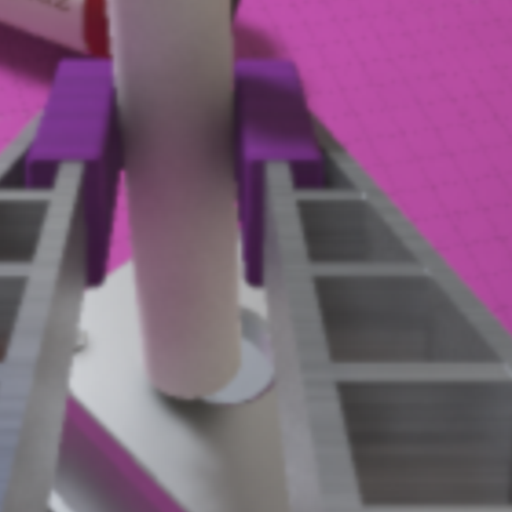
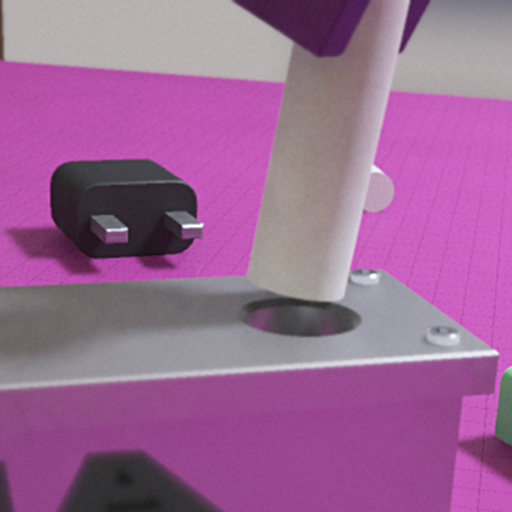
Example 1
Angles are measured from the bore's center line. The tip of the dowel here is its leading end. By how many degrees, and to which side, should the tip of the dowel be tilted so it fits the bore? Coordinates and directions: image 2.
8° to the right
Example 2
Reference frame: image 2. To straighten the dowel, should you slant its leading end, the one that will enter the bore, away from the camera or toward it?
away
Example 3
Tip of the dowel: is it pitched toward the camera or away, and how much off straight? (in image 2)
Toward, 3°
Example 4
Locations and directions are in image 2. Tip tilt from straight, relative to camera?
3° toward the camera.
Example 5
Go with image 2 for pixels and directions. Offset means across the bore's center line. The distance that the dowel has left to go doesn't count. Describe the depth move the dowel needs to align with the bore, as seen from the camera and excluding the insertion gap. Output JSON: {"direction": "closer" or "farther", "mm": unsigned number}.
{"direction": "closer", "mm": 5.6}
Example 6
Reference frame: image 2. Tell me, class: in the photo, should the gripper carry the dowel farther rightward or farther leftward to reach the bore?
It should carry it farther rightward.
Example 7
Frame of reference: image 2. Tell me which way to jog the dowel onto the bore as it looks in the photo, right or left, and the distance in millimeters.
Right, 0.8 millimeters
